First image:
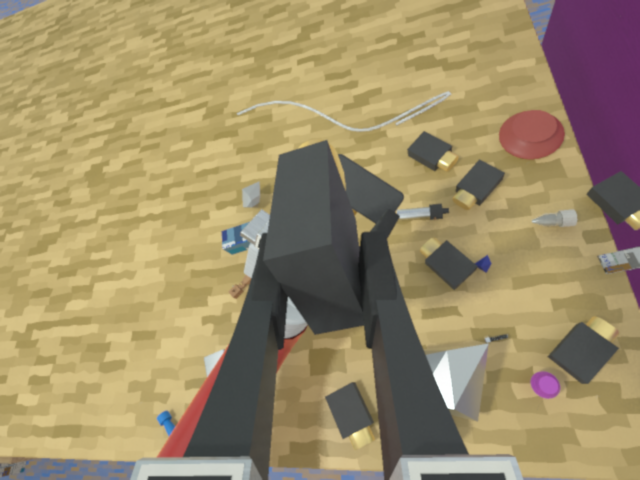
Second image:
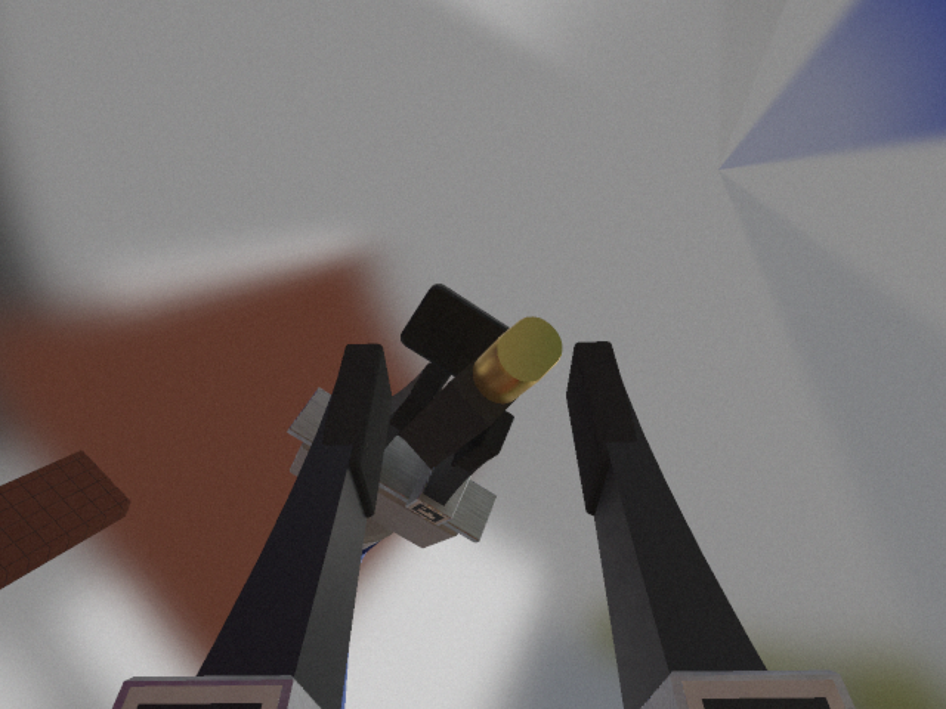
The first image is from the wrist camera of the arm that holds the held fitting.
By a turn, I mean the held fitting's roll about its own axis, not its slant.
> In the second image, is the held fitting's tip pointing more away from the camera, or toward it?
Toward
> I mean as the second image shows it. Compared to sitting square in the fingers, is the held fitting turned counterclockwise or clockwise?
Clockwise
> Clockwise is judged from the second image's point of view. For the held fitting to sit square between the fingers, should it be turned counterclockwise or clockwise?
Counterclockwise
